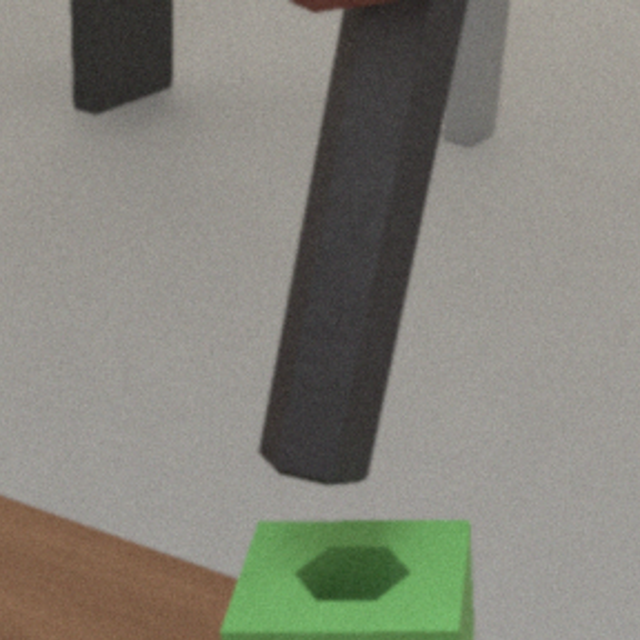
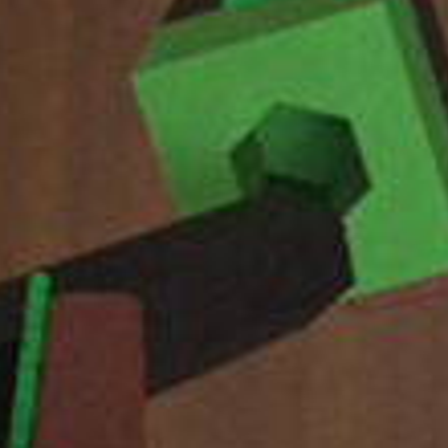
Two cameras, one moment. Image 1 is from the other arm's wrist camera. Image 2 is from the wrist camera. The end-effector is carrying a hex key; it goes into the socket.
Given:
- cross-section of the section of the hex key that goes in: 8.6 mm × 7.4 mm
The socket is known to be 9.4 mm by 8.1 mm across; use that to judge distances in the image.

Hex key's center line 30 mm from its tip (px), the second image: (45, 355)
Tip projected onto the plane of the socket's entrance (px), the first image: (321, 573)
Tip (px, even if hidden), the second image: (297, 254)
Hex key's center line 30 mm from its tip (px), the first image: (391, 74)
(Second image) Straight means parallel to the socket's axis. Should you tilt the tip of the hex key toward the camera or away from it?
toward
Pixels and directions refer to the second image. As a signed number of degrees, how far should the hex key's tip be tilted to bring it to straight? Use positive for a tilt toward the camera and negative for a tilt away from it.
+2°
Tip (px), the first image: (311, 471)
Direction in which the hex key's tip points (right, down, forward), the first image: [-0.24, 0.94, 0.24]
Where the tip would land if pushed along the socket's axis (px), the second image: (312, 205)
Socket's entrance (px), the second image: (299, 170)
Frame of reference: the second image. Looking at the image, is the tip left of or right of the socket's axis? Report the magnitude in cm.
Right, 0.14 cm
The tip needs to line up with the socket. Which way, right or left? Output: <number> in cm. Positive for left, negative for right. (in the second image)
+0.14
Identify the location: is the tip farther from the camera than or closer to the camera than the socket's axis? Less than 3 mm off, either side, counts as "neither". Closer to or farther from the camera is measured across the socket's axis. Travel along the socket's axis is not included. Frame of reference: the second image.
neither
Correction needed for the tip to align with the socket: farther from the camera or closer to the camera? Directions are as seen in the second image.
Closer
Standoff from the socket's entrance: 0.92 cm
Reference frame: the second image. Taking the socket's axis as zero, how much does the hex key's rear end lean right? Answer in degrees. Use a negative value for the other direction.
-21
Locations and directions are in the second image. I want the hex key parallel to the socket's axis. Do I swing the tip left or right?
Left
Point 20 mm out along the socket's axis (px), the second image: (263, 279)
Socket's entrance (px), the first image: (352, 572)
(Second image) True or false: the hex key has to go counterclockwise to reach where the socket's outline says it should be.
True.
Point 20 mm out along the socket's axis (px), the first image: (332, 341)
